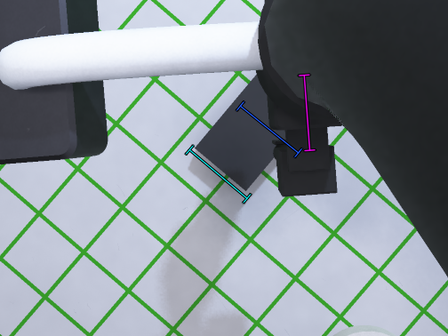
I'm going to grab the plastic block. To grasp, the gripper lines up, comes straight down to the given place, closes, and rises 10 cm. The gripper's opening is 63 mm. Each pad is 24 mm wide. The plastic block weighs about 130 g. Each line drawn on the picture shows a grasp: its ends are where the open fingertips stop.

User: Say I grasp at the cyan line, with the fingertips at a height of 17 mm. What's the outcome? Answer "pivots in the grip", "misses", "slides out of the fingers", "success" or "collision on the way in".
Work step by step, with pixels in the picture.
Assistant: Open fingertips: [189, 149] and [247, 198]
Way in: clear.
The fingers overlap it by 13 mm from their tips.
Width at the pads: 54 mm
Once gripped, the pads press on it head-on.
Weight: about 130 g
Center of mass: [254, 128], 42 mm horizontally from the middle of where it's gripped
The pads can hold that.
Answer: success
